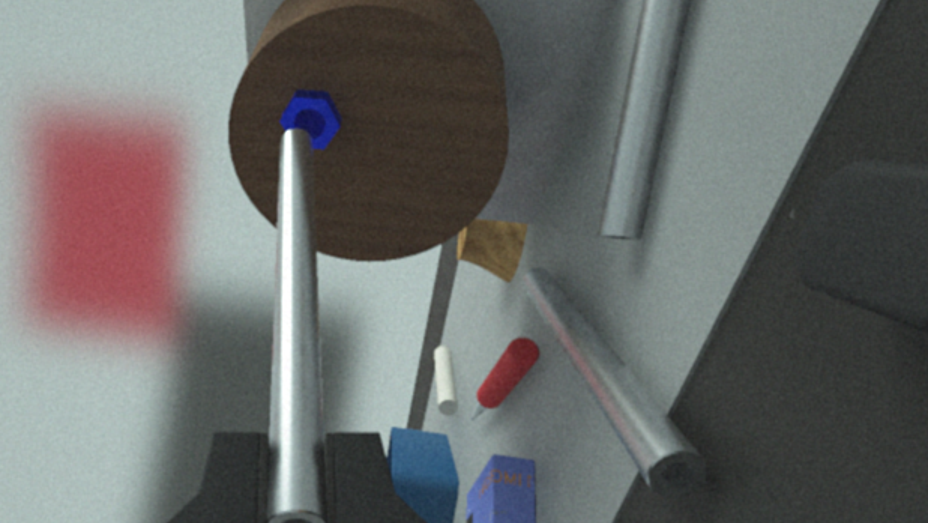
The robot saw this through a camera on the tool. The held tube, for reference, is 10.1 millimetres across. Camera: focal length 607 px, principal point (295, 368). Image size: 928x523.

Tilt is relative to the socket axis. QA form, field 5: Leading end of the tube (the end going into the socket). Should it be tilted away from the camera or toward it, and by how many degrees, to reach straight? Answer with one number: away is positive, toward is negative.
-7°
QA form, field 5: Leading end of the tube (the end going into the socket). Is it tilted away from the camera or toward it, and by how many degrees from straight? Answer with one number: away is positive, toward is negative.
7°
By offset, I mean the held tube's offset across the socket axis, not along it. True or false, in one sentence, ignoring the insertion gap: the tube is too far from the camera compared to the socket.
False, it is not too far from the camera.
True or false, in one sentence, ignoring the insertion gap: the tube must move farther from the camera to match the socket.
True, it must move farther from the camera.
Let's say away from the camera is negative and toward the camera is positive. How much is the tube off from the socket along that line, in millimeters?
+2.6 mm
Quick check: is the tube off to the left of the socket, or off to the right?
It's off to the left.
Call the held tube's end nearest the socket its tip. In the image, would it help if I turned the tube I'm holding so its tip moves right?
Yes
